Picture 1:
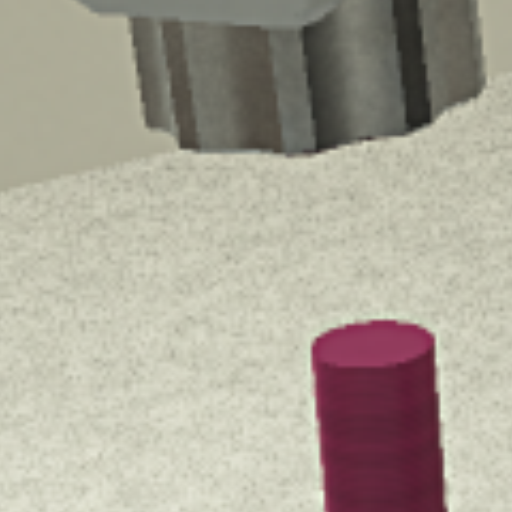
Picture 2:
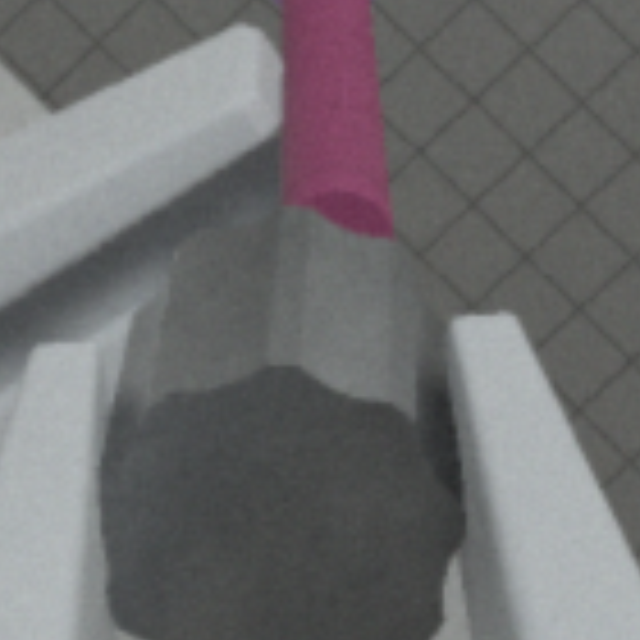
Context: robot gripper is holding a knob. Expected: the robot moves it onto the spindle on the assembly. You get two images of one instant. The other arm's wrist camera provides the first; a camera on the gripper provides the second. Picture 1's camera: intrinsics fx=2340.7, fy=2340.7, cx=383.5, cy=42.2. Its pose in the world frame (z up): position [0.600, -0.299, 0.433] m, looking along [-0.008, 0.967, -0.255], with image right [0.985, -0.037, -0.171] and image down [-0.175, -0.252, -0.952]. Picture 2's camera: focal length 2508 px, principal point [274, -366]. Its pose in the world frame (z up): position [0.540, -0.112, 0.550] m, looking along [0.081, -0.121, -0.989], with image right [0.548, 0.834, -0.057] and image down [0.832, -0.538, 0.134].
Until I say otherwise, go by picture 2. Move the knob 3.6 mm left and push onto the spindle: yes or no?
No. That move goes the wrong way. Swing the knob's tail end 2° right, pivoting on its leading end. Move the knob 3.6 mm right. Then slide it straight on.
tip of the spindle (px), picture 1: [372, 343]
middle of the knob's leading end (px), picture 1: [316, 101]
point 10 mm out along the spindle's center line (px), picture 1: [360, 200]
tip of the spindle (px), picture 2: [338, 243]
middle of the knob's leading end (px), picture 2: [290, 358]
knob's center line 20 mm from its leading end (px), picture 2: [278, 521]
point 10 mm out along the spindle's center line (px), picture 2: [341, 308]
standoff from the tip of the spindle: 17.7 mm
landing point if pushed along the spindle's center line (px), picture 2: [289, 238]
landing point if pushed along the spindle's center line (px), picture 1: [339, 362]
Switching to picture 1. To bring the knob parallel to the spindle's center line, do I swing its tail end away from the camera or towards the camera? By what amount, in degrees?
away, 1°
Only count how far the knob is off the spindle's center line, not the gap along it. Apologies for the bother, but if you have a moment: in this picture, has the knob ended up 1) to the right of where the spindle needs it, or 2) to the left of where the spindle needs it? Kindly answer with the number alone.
2
